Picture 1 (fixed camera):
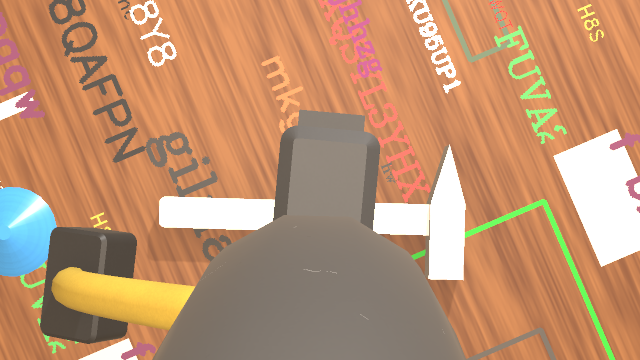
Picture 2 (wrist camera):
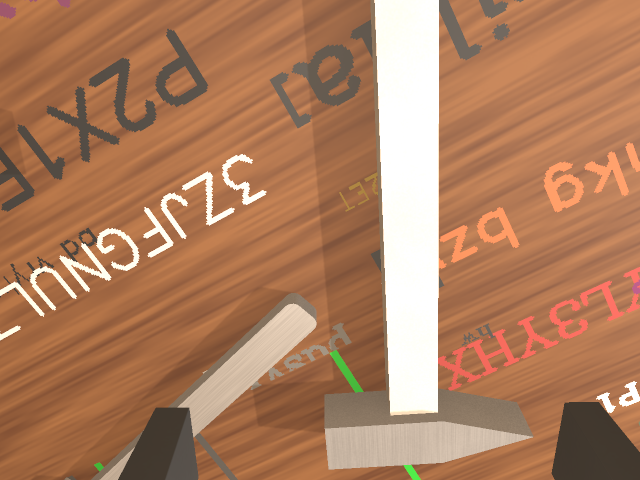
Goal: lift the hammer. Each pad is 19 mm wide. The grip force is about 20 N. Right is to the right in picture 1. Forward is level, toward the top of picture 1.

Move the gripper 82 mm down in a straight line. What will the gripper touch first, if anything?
Nothing
